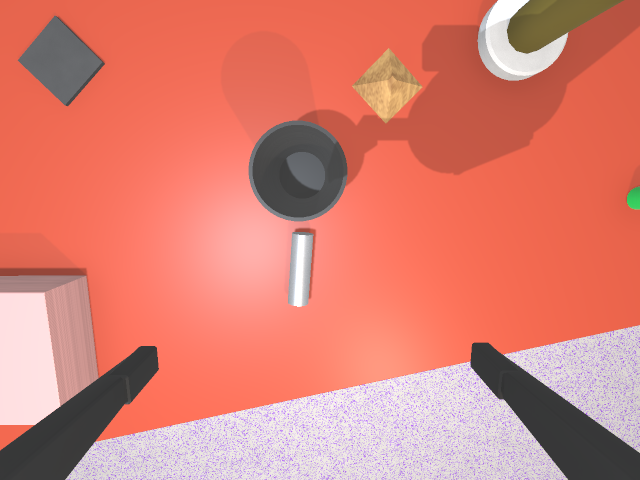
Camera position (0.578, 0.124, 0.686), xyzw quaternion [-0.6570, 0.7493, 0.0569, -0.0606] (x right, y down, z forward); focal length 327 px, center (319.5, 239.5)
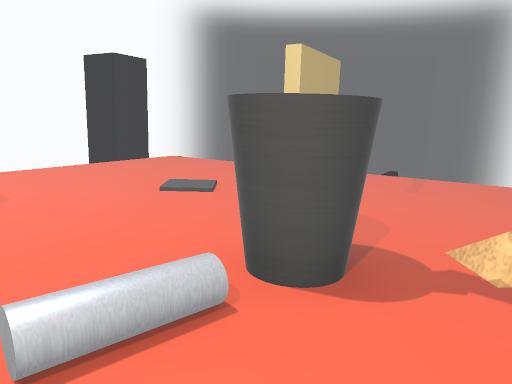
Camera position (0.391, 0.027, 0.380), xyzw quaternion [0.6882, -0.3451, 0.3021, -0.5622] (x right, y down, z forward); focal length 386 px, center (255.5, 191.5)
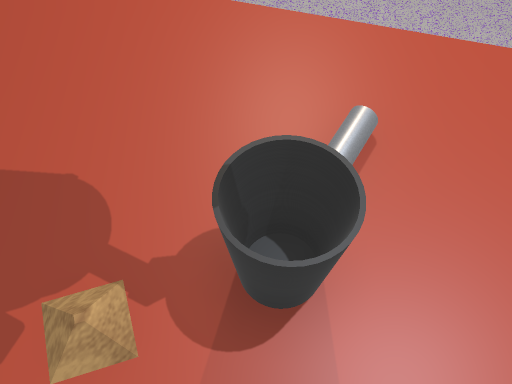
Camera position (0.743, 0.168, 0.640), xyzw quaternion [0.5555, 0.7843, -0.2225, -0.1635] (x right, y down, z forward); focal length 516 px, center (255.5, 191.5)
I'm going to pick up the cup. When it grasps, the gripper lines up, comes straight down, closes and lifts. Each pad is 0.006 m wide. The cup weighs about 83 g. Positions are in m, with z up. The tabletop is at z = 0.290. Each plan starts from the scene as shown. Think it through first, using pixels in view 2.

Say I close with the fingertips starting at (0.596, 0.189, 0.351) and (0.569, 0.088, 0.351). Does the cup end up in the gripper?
Open fingertips: (235, 161) and (366, 183)
Their height above the table: 0.061 m
Way in: clear.
The fingers overlap it by 0.041 m from their tips.
Width at the pads: 0.082 m
Once gripped, the pads press on it about 10° from head-on.
Weight: about 83 g
Center of mass: (298, 190), 0.009 m horizontally from the middle of where it's gripped
The pads can hold that.
Answer: Yes

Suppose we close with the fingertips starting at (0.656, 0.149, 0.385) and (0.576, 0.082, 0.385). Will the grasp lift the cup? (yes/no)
Open fingertips: (331, 113) and (391, 111)
Their height above the table: 0.095 m
Way in: clear.
The fingers overlap it by 0.007 m from their tips.
They only catch its edge, so the first finger pushes it aside.
Answer: no

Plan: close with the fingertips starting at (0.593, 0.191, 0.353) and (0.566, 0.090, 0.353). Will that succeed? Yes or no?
Open fingertips: (230, 159) and (360, 180)
Their height above the table: 0.063 m
Way in: clear.
The fingers overlap it by 0.039 m from their tips.
Width at the pads: 0.081 m
Once gripped, the pads press on it about 10° from head-on.
Weight: about 83 g
Center of mass: (298, 190), 0.013 m horizontally from the middle of where it's gripped
The pads can hold that.
Answer: Yes

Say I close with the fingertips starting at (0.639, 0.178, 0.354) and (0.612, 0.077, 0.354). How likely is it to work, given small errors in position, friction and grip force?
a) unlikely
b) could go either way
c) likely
Open fingertips: (282, 154) and (413, 171)
Their height above the table: 0.064 m
Way in: clear.
The fingers overlap it by 0.038 m from their tips.
They meet a corner or a slope.
That's too steep for friction to hold.
Answer: a

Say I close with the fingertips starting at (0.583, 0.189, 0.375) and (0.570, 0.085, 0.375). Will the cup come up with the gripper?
Open fingertips: (223, 125) and (377, 133)
Their height above the table: 0.085 m
Way in: clear.
The fingers overlap it by 0.017 m from their tips.
Width at the pads: 0.082 m
Once gripped, the pads press on it about 10° from head-on.
Weight: about 83 g
Center of mass: (298, 190), 0.015 m horizontally from the middle of where it's gripped
The pads can hold that.
Answer: Yes

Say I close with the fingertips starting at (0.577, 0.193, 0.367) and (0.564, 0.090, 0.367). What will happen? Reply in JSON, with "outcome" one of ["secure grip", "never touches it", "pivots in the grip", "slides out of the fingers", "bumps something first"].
Open fingertips: (212, 137) and (362, 149)
Their height above the table: 0.077 m
Way in: clear.
The fingers overlap it by 0.025 m from their tips.
Width at the pads: 0.075 m
Once gripped, the pads press on it about 15° from head-on.
Weight: about 83 g
Center of mass: (298, 190), 0.022 m horizontally from the middle of where it's gripped
The pads can hold that.
Answer: {"outcome": "secure grip"}
